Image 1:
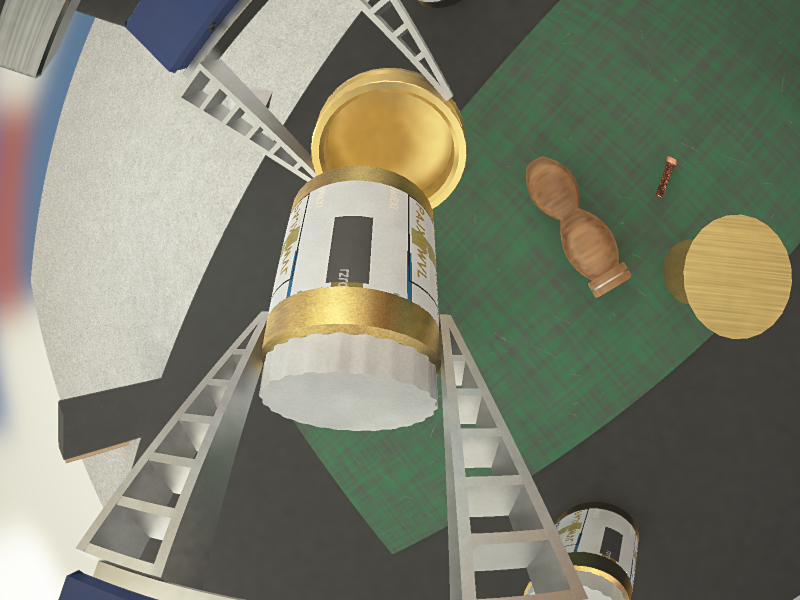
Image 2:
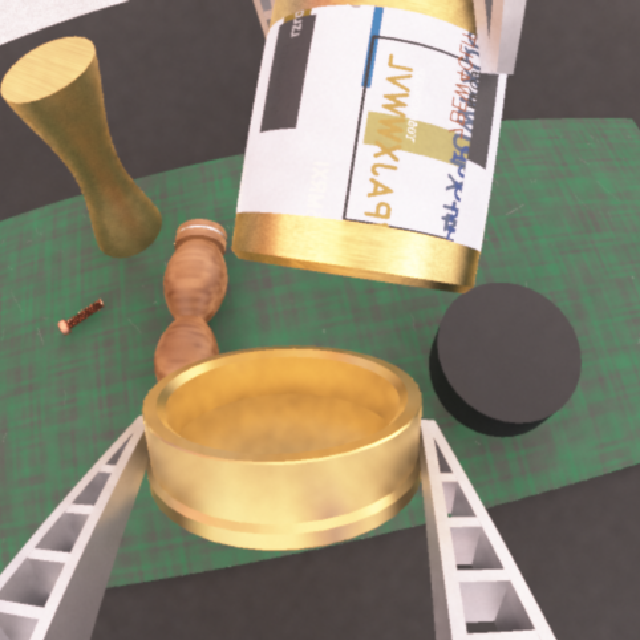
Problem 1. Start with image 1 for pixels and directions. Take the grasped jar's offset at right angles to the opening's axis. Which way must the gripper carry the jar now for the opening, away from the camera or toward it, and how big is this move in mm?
Toward the camera, 17.7 mm.

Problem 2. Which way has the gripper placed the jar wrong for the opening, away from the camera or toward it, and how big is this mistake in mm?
Away from the camera, 17.7 mm.

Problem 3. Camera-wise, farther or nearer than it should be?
Farther

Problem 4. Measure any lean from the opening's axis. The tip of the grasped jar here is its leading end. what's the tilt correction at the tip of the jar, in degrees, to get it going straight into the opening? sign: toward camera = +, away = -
-13°

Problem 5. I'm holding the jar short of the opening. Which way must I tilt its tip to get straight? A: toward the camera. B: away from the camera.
B

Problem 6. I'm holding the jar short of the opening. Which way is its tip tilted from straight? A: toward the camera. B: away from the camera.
A

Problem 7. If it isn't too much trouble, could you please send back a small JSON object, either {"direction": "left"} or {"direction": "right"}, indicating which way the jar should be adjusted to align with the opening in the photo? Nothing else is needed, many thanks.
{"direction": "right"}

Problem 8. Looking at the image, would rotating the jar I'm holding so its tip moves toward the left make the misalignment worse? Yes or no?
Yes

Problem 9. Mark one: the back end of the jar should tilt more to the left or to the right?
left

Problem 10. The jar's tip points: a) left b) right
a
